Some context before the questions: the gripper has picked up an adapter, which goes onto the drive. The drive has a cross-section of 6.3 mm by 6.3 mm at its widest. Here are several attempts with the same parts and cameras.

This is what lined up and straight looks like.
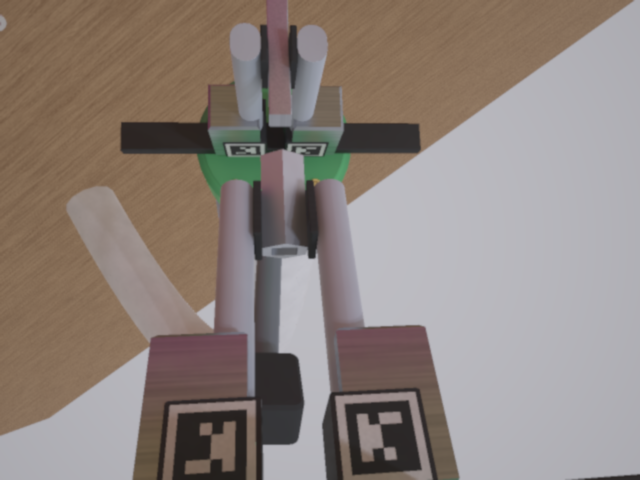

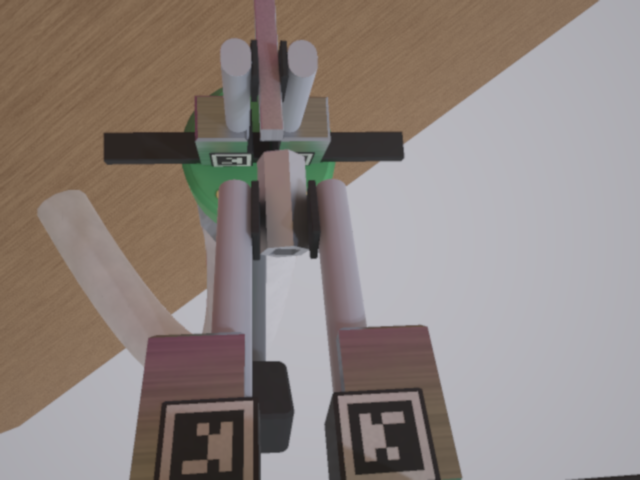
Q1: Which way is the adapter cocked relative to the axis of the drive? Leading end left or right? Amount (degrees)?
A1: Right, 1°
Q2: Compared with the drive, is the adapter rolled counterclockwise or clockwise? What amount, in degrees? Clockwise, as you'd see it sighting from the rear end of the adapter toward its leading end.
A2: Clockwise, 14°

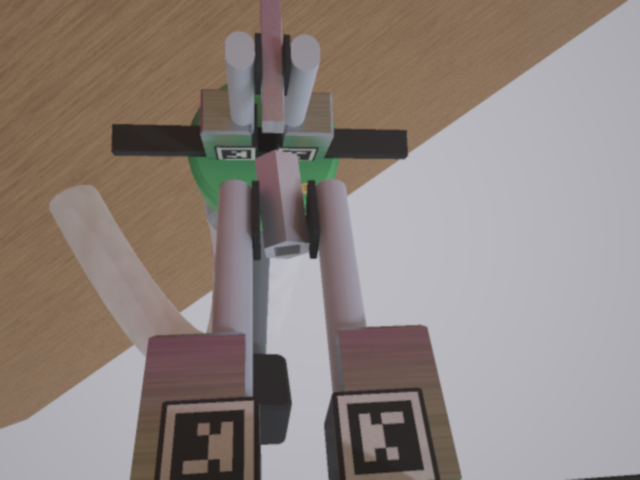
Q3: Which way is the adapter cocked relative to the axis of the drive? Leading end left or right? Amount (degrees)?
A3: Left, 5°
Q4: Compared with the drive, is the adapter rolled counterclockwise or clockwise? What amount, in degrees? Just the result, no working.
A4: Counterclockwise, 6°

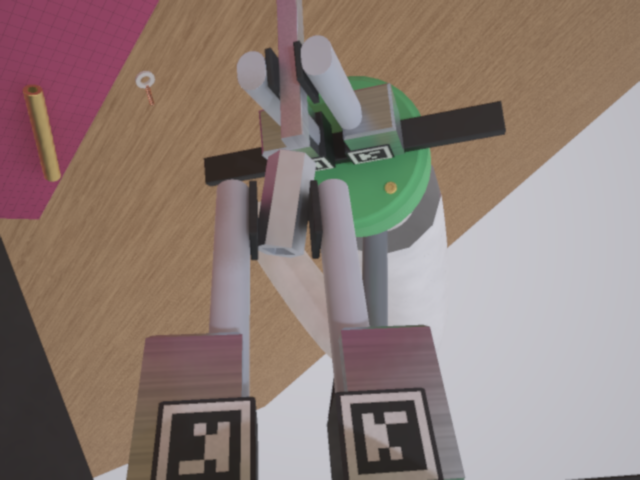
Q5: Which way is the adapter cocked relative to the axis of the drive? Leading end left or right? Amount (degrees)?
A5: Right, 10°
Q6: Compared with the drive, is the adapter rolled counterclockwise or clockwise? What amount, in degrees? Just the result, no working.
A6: Counterclockwise, 10°

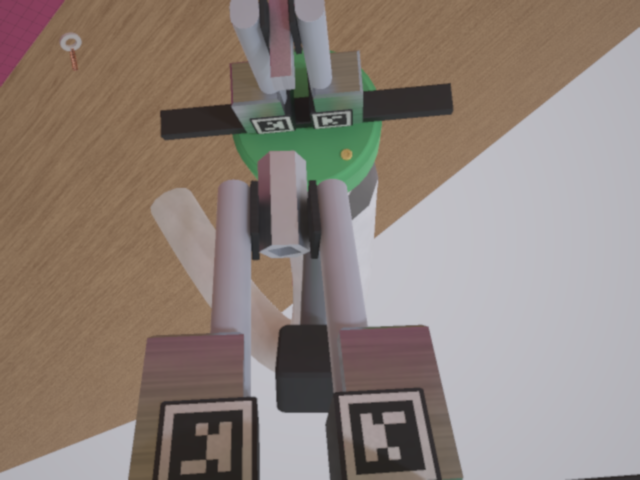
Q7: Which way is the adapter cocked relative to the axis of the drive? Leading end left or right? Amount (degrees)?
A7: 0°
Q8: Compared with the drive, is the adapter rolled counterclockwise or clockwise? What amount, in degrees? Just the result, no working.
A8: Counterclockwise, 20°

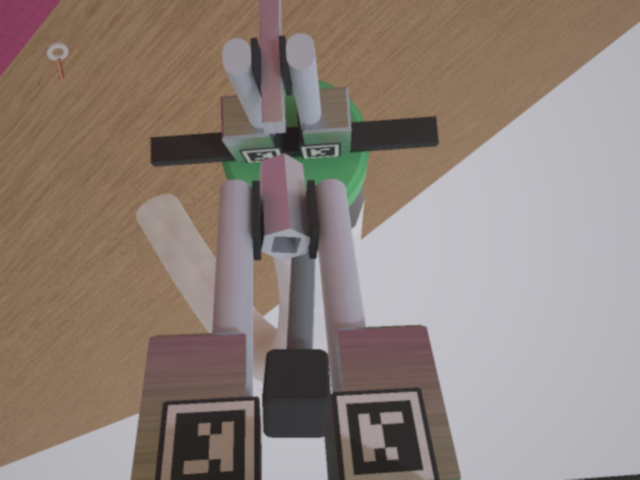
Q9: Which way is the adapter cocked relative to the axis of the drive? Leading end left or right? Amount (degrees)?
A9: Left, 1°
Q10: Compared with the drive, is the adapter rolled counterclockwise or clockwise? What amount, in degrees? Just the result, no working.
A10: Clockwise, 17°

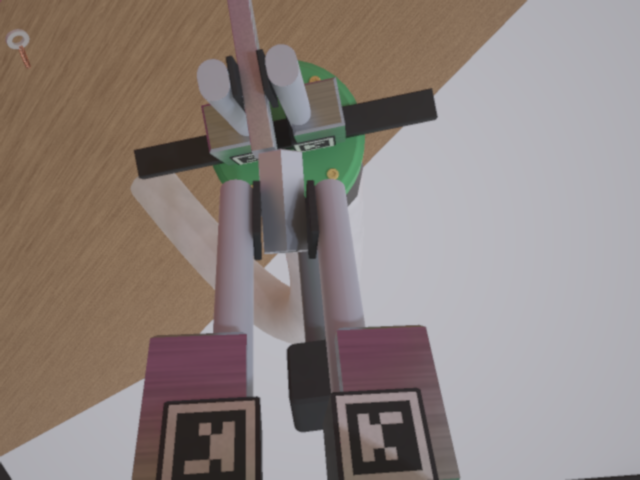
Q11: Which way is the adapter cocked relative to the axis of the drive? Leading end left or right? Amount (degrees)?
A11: Right, 6°
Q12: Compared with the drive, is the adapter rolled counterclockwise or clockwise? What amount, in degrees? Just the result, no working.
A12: Clockwise, 11°

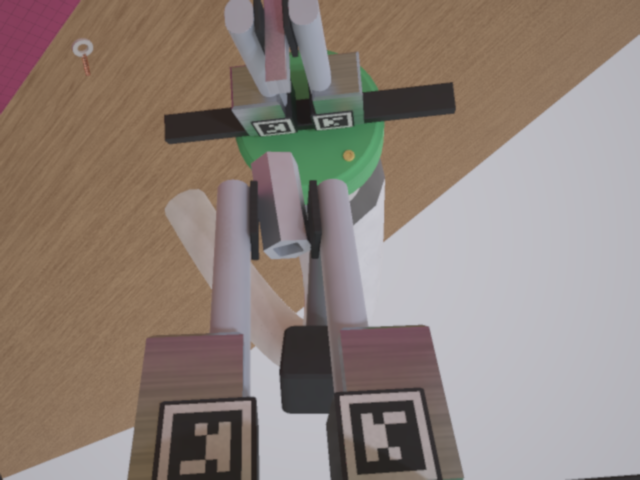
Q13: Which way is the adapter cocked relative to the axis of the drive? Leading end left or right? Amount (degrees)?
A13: Left, 7°
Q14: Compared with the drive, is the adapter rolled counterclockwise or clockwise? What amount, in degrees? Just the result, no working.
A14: Counterclockwise, 6°
